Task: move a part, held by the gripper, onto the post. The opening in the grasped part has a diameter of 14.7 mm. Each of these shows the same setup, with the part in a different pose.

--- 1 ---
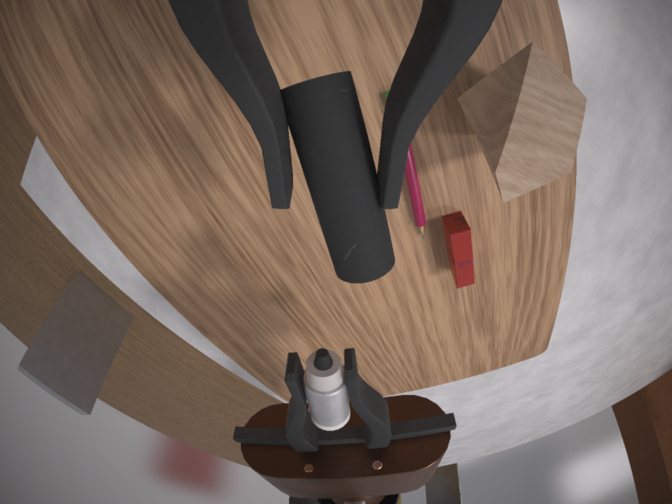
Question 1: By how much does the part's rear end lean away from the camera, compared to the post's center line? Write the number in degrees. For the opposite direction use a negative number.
+3

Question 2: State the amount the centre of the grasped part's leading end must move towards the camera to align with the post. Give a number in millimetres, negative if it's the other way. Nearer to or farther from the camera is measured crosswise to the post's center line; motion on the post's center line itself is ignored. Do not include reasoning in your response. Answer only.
+6.3

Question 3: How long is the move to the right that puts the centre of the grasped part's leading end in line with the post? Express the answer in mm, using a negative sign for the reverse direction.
-14.3

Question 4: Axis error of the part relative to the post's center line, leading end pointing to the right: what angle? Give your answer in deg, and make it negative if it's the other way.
+12

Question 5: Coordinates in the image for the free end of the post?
(322, 352)

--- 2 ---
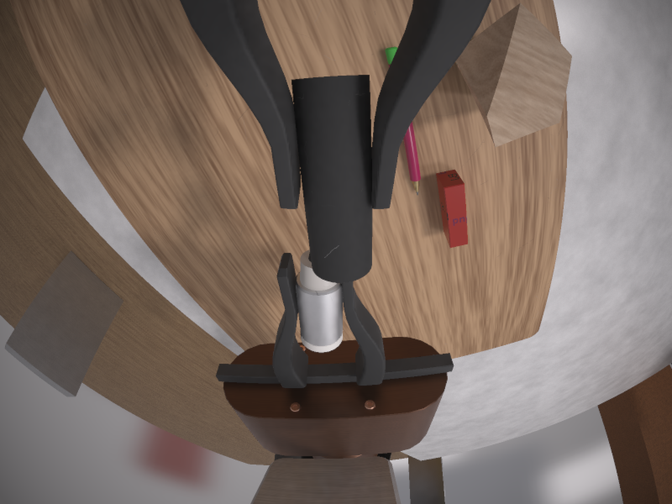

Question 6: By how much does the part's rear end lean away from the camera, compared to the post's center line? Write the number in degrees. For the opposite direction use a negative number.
0

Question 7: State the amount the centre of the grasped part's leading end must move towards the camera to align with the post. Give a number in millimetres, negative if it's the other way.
-12.7

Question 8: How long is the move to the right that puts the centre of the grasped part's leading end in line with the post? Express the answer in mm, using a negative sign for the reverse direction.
-7.1

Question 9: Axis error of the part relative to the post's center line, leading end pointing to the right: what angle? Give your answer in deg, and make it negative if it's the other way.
+3

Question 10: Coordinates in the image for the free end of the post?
(318, 243)

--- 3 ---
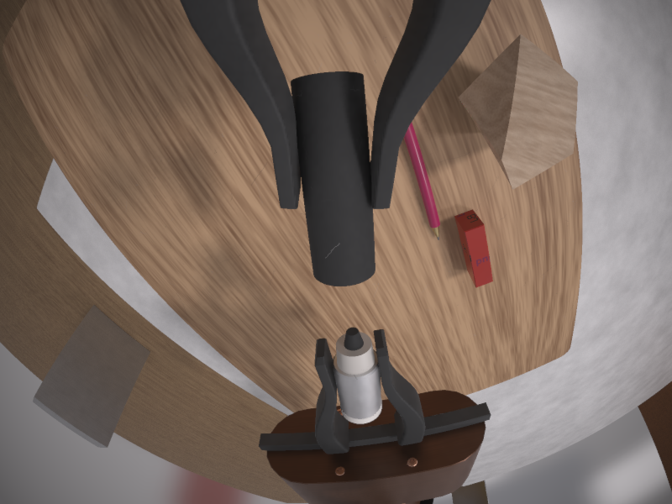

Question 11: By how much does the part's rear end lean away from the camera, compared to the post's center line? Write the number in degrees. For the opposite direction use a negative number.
+3

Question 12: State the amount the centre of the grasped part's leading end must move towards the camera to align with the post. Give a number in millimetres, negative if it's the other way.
-1.9

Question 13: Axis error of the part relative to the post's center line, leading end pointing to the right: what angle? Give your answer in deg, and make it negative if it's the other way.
-2

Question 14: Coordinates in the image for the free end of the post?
(352, 331)

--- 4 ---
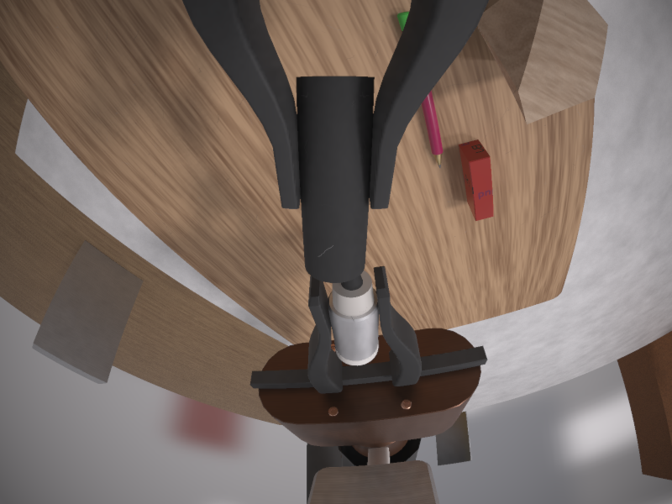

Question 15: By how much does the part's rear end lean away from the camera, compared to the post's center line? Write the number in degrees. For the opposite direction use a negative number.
+8

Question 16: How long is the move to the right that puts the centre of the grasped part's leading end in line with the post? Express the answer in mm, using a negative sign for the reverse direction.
+4.4

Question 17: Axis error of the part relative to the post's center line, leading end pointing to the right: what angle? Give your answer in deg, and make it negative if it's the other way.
-6

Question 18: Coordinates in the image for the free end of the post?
(350, 269)

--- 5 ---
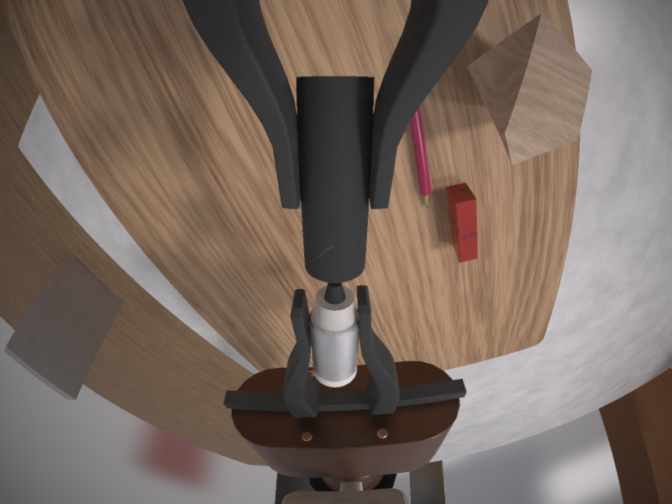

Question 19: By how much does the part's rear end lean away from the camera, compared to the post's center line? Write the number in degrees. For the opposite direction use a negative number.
0

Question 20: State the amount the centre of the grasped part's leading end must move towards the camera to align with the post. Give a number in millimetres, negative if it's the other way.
0.0

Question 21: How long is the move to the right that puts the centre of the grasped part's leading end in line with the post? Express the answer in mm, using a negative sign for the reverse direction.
0.0

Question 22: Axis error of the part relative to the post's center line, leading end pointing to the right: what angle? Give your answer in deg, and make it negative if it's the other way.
0

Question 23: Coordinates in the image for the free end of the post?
(334, 282)

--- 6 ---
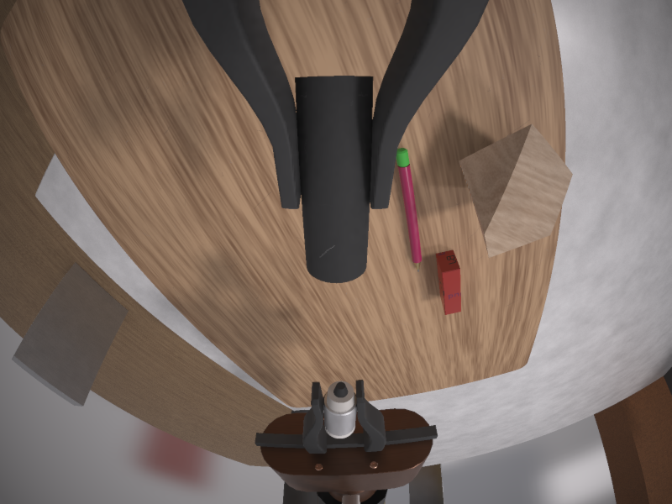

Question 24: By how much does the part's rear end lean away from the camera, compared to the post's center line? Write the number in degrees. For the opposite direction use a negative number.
0

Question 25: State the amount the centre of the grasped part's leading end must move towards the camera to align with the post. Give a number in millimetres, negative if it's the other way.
-2.7

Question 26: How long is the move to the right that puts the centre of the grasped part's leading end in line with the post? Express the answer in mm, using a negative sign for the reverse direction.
+2.2

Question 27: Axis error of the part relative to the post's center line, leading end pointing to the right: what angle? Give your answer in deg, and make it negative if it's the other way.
+1

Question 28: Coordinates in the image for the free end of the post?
(340, 385)

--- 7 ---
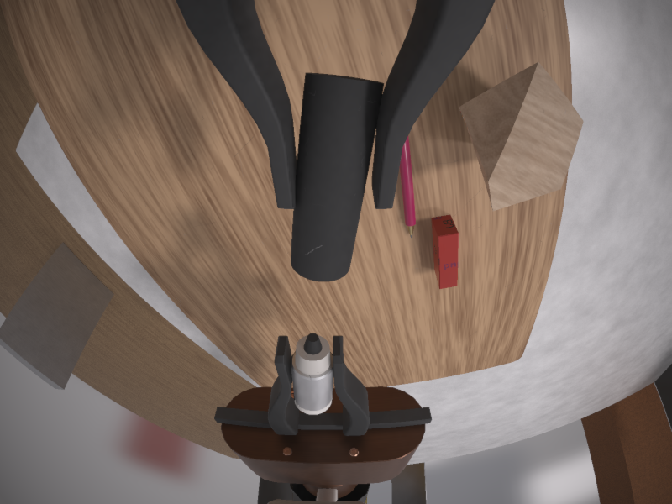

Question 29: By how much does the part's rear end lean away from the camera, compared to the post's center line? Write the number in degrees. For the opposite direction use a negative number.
-1

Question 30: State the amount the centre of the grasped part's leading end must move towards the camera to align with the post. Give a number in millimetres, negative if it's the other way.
+2.4

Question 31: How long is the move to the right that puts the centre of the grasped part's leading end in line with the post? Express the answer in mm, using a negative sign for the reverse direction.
-1.9

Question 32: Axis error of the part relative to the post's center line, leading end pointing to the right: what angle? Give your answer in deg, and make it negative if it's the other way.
-4

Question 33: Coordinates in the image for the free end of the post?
(312, 337)

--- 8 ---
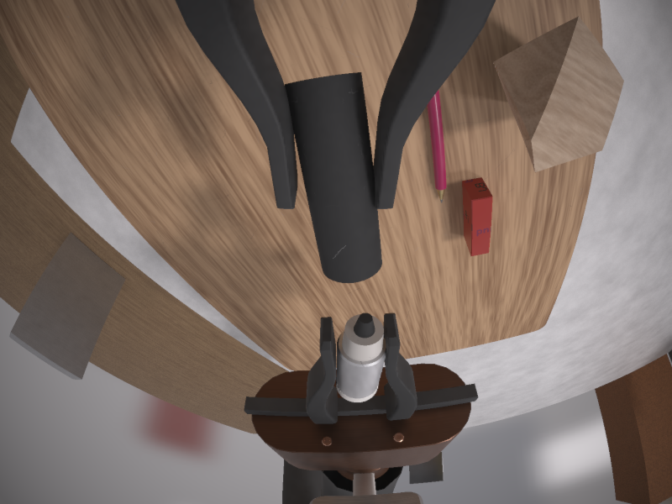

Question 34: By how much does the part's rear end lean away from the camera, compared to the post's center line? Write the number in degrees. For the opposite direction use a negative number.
+6

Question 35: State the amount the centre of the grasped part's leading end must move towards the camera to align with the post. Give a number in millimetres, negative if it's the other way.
+8.2

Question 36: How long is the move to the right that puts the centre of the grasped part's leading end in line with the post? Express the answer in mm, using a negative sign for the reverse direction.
+5.2

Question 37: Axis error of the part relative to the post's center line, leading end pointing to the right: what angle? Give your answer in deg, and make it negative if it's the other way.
+9

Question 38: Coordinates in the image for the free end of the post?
(365, 318)
